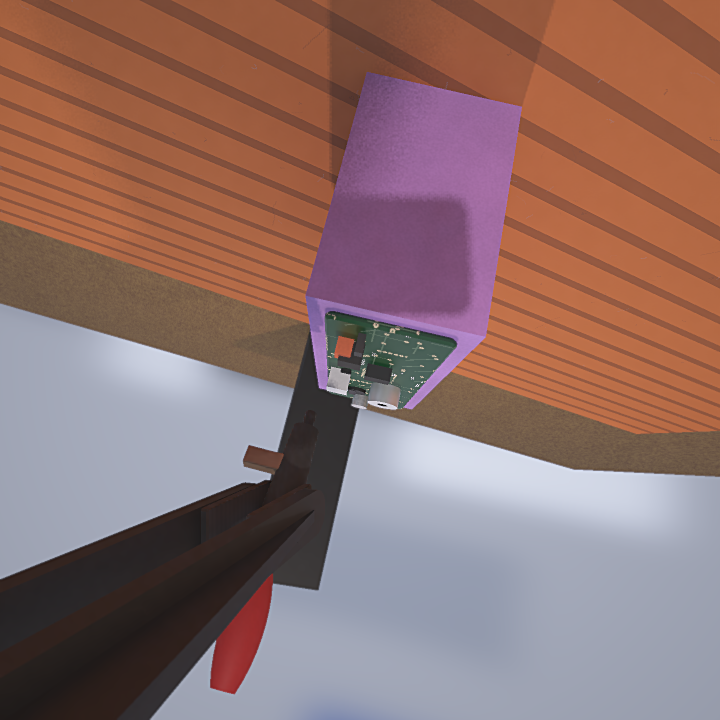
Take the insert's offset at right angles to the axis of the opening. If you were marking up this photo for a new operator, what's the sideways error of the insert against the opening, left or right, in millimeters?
Left, 24 mm

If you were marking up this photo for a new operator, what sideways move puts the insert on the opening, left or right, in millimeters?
Right, 24 mm

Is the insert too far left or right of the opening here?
left

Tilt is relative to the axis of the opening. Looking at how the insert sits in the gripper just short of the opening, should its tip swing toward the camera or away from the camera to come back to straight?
Its tip should swing 20.0° toward the camera.

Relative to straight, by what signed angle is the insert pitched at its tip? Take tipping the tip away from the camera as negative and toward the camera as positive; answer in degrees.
-20.0°

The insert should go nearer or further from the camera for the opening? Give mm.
Further, 22 mm.

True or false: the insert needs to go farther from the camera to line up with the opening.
True
